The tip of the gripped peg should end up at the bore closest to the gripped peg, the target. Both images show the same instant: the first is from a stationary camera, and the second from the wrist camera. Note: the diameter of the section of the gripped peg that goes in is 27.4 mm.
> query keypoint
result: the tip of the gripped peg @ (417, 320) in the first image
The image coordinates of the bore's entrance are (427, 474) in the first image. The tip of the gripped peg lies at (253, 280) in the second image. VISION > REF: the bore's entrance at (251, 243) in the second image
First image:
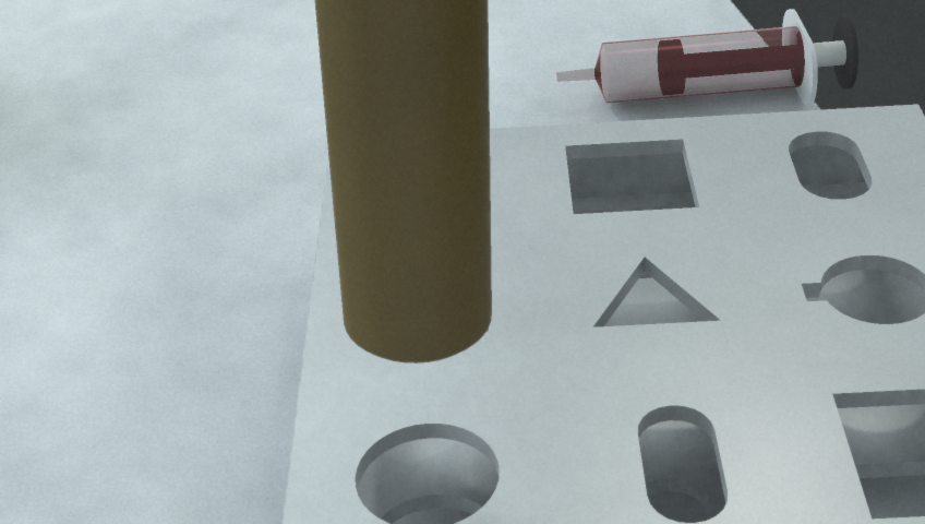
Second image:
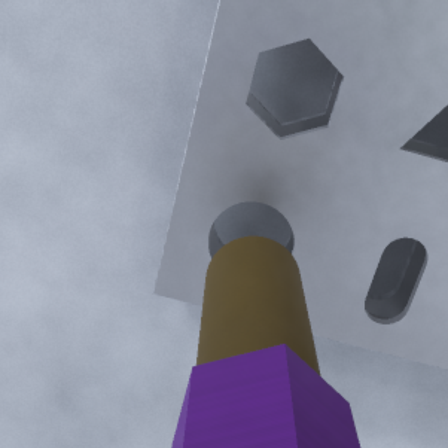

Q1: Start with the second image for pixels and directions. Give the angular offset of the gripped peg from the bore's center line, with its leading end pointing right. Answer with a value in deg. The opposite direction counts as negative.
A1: -3

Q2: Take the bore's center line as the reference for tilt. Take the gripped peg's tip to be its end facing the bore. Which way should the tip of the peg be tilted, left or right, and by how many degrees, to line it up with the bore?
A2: Right, 3 degrees

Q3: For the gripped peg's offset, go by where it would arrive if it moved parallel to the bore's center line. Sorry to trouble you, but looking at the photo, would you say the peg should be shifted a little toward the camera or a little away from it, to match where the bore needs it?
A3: away

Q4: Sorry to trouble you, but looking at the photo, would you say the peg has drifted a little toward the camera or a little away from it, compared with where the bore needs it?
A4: toward

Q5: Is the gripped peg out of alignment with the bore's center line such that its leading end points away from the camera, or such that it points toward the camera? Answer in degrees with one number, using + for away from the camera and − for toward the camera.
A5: 2
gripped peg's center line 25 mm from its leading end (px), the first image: (412, 207)
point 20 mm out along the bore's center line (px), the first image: (419, 400)
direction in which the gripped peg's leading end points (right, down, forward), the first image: [0.02, 0.81, 0.58]
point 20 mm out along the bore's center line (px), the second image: (248, 265)
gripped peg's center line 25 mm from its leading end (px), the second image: (254, 314)
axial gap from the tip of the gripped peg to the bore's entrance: 37.6 mm
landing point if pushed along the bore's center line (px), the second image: (256, 237)
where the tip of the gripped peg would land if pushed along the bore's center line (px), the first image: (433, 464)

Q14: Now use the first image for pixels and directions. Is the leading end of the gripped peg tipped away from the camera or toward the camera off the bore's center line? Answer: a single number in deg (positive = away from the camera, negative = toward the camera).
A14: -2

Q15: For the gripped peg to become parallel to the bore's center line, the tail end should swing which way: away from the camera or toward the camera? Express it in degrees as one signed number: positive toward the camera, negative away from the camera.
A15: 2
